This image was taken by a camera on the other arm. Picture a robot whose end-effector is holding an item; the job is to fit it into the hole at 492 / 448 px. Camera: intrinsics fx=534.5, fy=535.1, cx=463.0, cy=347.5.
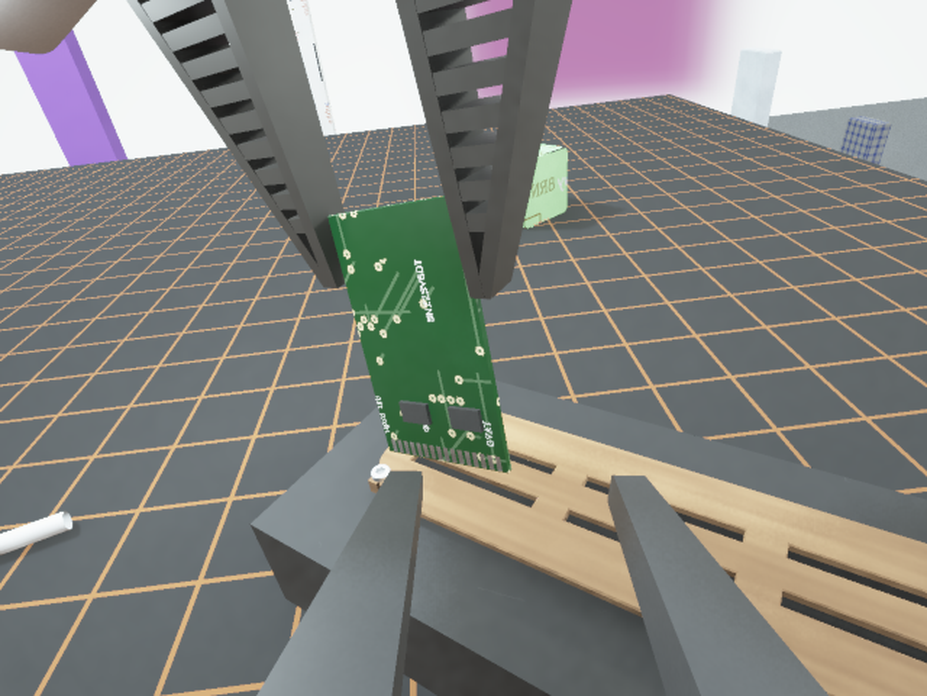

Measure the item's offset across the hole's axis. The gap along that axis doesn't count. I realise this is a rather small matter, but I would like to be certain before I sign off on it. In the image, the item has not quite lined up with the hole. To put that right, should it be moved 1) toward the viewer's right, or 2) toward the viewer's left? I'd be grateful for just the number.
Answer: 1
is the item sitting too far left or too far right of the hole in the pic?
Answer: too far left
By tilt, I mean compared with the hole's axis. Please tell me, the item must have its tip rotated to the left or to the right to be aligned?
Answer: To the left.
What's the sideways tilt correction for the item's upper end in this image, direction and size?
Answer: Right, 4°
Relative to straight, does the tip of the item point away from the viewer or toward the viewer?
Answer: toward
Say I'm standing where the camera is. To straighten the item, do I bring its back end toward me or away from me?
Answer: Toward
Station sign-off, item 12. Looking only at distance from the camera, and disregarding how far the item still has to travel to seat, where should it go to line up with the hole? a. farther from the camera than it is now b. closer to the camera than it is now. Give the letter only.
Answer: a
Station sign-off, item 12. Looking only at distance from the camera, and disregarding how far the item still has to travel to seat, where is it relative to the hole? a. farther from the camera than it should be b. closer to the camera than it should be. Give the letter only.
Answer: b
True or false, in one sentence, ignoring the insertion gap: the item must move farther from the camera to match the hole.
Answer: True, it must move farther from the camera.
